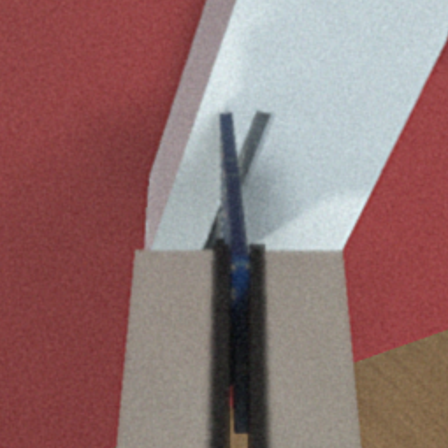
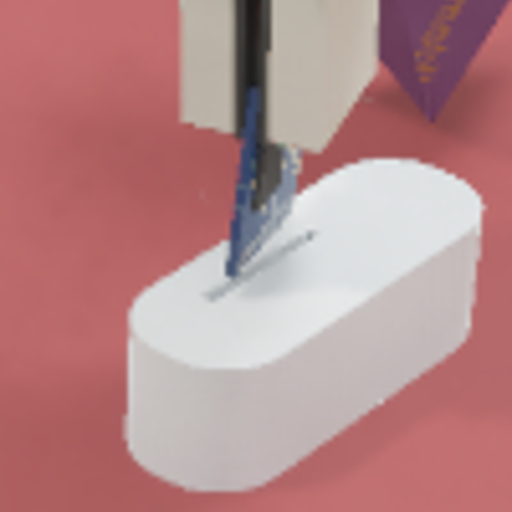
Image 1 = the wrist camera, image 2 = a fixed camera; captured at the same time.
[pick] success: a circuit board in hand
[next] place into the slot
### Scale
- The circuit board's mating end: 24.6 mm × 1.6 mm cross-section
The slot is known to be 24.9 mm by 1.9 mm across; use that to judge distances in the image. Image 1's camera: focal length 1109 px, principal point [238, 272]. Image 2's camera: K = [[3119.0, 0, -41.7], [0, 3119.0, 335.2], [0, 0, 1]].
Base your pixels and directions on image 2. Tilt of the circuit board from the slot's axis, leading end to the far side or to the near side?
Near side
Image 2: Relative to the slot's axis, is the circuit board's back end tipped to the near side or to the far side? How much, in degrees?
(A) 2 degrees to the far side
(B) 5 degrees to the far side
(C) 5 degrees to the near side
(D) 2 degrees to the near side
B
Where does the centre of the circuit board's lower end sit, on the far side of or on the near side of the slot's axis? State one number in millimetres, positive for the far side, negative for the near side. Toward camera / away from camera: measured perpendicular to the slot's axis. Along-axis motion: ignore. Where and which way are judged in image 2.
1.1
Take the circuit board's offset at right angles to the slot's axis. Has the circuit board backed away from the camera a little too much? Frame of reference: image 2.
Yes
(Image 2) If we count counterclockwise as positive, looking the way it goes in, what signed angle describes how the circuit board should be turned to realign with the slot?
-18°
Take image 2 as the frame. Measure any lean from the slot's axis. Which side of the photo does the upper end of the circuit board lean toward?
The right.
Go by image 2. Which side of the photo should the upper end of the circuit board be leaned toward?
The left.
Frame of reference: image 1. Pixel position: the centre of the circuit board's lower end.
[226, 197]
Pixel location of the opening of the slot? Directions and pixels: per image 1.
[233, 190]
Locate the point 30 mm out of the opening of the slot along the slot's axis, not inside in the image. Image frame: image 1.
[238, 357]
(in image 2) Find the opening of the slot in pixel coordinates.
[261, 263]
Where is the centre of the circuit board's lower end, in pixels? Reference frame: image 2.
[258, 244]
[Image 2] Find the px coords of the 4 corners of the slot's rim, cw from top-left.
[203, 294], [308, 227], [318, 232], [213, 299]
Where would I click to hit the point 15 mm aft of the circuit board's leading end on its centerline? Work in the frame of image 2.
[271, 155]
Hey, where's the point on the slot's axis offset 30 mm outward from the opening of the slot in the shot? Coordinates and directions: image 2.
[272, 88]
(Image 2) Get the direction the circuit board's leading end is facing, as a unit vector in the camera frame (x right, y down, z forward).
[-0.08, 0.86, 0.50]
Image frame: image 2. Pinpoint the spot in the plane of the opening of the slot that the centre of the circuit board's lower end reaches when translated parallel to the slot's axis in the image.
[257, 258]
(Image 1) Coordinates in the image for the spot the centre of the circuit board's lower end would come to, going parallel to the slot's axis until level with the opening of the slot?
[226, 185]
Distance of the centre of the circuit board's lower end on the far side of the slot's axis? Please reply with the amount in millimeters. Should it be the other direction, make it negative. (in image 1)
-0.9
